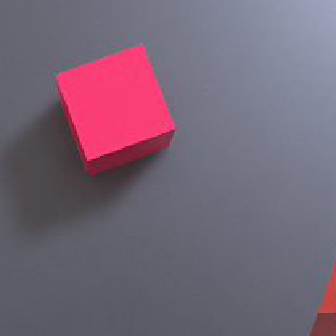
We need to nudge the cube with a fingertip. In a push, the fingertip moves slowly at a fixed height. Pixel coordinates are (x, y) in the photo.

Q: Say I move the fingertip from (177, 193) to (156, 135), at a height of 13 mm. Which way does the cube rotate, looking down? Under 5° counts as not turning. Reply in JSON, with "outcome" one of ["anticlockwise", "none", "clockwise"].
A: {"outcome": "anticlockwise"}
